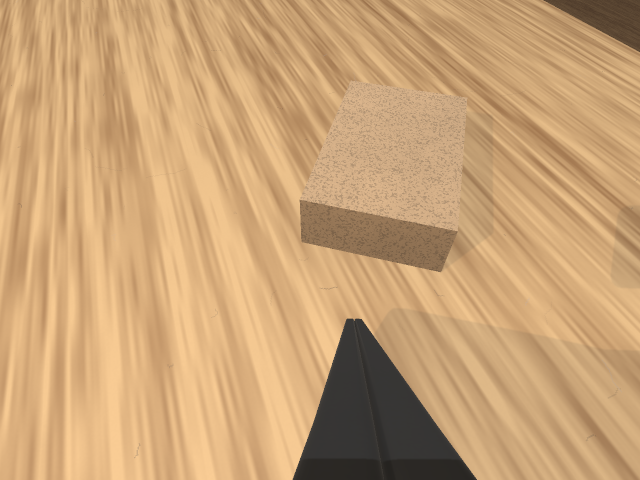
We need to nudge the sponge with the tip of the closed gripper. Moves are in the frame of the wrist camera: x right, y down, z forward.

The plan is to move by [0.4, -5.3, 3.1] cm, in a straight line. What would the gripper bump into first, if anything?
The sponge

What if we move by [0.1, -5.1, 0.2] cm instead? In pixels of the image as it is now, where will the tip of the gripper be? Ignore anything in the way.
[355, 181]
